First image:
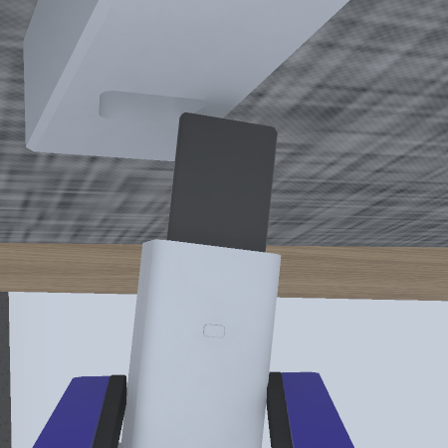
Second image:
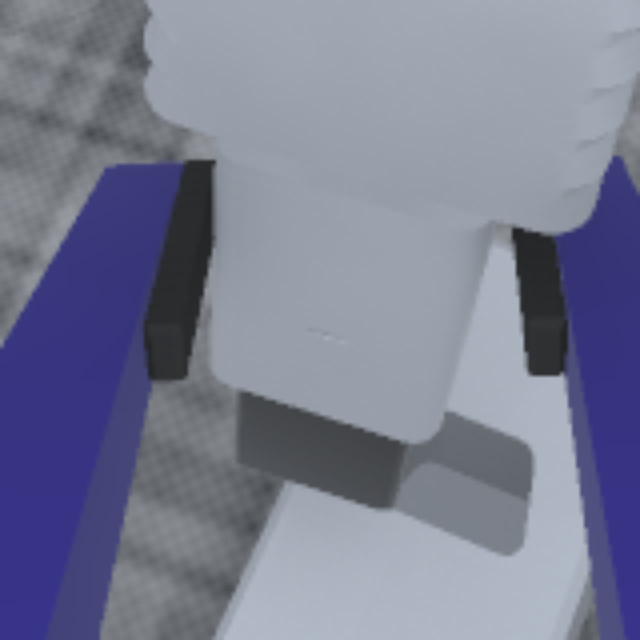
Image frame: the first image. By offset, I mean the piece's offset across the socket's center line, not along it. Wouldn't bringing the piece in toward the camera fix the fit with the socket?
Yes
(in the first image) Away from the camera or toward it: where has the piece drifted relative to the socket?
Away from it
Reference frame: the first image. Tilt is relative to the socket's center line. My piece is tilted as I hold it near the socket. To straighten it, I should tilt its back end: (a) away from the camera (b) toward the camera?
b
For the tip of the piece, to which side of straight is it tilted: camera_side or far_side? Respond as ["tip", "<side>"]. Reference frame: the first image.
["tip", "camera_side"]
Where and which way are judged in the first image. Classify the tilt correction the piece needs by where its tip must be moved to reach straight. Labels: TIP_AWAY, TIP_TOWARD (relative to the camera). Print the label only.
TIP_AWAY
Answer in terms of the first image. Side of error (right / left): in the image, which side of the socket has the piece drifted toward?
Right
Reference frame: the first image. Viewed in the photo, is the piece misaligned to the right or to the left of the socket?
Right
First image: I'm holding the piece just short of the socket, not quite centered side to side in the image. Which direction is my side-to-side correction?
Leftward.
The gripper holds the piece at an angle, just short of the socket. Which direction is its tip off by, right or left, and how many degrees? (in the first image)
Right, 10 degrees
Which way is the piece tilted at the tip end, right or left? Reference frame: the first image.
Right
